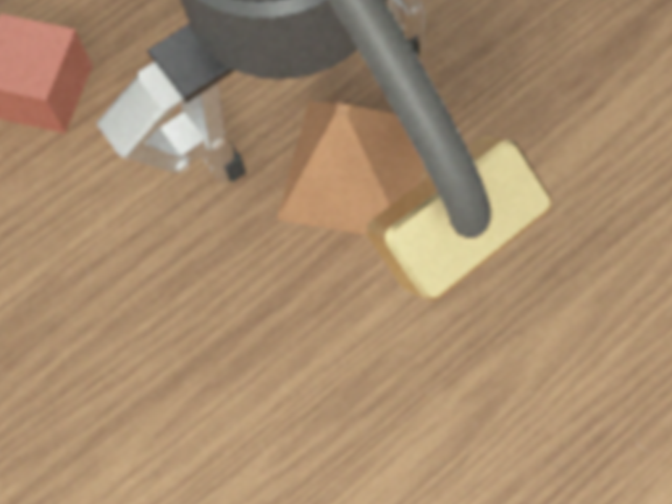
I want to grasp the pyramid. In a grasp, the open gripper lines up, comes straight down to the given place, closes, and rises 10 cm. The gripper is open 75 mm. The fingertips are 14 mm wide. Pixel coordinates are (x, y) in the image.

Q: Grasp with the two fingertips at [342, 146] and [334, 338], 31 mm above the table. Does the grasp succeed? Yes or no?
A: No
